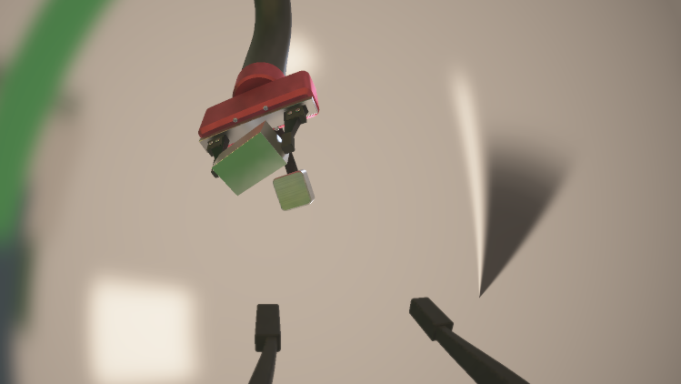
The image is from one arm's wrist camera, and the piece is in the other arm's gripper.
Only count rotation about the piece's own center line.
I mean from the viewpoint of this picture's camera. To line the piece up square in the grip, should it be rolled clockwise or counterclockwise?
Clockwise
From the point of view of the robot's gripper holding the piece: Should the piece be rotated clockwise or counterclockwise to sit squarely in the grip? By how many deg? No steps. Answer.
15.0 degrees counterclockwise
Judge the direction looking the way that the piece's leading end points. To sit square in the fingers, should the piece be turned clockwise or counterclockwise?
Counterclockwise
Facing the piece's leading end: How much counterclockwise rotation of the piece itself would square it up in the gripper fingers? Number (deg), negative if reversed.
-15.0
